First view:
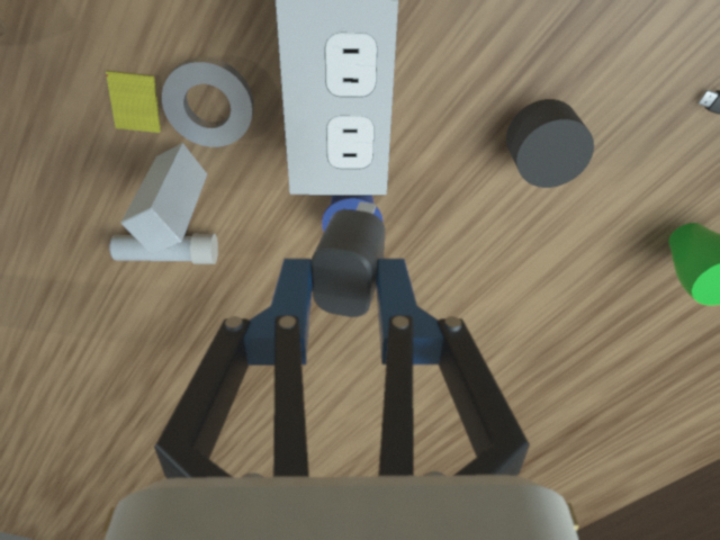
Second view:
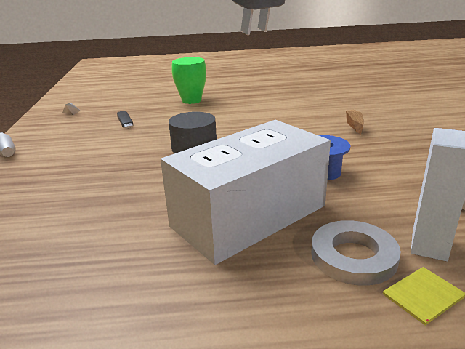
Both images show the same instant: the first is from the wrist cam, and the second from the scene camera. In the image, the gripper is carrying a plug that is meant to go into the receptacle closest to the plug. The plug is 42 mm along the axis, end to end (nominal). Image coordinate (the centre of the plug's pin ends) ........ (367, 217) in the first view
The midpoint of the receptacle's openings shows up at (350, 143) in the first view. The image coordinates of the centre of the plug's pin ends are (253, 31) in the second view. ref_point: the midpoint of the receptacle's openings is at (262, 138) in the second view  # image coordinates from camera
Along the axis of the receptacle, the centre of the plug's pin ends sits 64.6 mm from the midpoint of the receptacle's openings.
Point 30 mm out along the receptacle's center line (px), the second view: (262, 92)
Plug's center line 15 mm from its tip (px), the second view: (257, 4)
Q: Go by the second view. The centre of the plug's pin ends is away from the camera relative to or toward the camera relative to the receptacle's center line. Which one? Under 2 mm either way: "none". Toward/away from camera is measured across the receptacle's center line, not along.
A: Away
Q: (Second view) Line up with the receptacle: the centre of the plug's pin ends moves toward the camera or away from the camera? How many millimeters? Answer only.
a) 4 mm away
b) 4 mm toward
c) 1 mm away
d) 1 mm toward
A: b
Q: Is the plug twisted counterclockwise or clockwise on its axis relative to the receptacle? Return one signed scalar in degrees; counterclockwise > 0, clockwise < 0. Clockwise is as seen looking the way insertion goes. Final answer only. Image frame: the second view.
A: 0.0
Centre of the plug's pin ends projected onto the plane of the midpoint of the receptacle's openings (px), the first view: (363, 140)
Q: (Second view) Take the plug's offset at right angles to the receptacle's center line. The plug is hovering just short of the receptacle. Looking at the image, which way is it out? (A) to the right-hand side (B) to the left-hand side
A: B
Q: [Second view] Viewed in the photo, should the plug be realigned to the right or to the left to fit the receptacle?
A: Right
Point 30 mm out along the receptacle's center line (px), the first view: (350, 175)
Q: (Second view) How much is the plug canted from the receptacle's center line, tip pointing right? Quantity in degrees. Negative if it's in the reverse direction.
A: -9.2
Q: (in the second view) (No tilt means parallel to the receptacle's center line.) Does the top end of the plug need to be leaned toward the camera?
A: No
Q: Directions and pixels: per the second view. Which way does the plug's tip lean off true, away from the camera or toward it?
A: Away
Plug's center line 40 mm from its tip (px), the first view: (341, 283)
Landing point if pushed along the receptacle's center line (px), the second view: (254, 136)
